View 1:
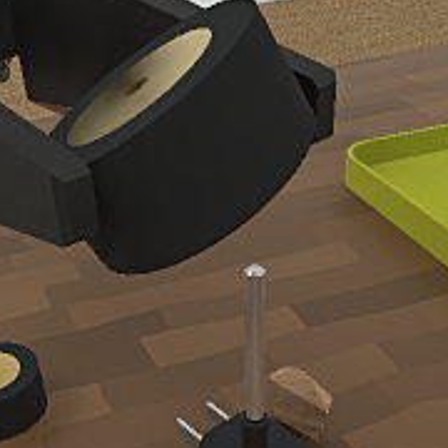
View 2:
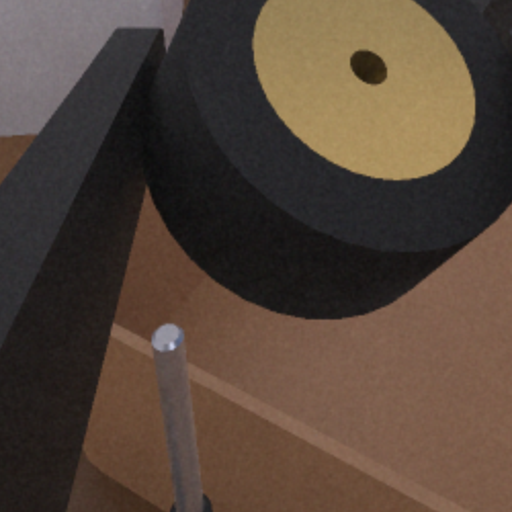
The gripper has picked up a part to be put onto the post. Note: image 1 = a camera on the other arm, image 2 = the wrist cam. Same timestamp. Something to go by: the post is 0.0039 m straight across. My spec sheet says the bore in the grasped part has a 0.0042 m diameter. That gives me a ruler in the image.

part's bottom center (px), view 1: (204, 190)
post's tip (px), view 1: (255, 268)
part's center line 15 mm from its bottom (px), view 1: (148, 105)
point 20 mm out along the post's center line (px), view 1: (255, 165)
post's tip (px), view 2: (167, 334)
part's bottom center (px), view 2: (303, 152)
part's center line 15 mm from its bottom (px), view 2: (356, 83)
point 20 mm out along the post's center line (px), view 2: (151, 211)
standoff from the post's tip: 23.0 mm
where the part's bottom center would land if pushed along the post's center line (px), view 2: (305, 291)
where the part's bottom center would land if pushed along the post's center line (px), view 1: (210, 316)
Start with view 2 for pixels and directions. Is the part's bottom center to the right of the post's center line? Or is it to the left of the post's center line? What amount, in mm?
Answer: right, 17.5 mm
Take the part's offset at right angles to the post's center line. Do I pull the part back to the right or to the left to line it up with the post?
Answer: left
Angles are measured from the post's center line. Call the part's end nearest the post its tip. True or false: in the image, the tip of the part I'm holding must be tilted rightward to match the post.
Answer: True
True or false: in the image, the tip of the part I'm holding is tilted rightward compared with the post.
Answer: False
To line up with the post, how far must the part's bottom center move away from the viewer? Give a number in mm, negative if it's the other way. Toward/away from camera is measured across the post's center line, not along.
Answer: -3.6
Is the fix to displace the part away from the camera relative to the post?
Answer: No
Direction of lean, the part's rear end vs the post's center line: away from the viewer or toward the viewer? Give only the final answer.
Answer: toward
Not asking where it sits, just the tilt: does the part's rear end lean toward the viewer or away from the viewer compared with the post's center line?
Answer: toward
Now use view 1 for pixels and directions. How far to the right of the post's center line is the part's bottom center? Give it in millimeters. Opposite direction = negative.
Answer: -8.2
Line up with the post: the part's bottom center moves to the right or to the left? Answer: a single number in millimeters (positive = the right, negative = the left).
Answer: 8.2
